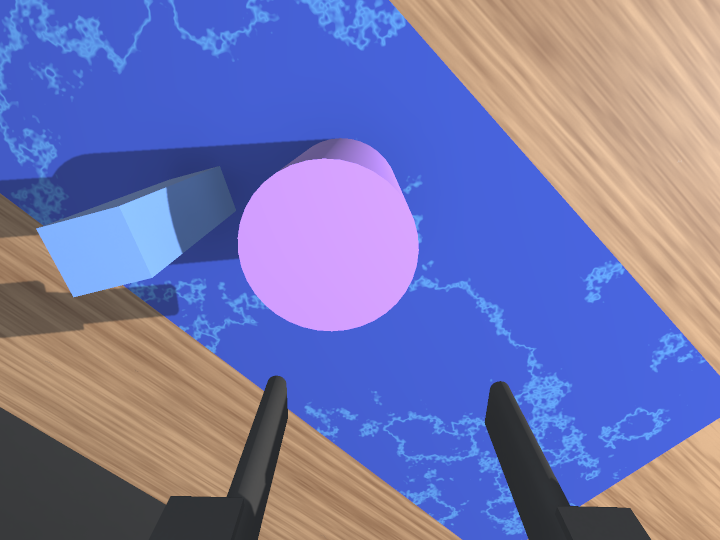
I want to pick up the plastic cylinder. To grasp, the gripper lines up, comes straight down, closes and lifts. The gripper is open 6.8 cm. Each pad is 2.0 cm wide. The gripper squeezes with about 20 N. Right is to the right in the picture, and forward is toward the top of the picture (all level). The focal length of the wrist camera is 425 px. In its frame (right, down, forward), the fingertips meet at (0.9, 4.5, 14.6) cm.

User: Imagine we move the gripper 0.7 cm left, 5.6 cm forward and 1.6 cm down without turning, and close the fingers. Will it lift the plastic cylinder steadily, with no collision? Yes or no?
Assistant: No

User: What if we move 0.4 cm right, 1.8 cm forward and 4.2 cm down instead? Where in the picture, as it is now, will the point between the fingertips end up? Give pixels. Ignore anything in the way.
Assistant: (392, 301)

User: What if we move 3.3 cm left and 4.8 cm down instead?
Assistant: (308, 331)

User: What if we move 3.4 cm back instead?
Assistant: (384, 476)

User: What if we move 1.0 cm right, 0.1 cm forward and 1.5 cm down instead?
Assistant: (413, 372)
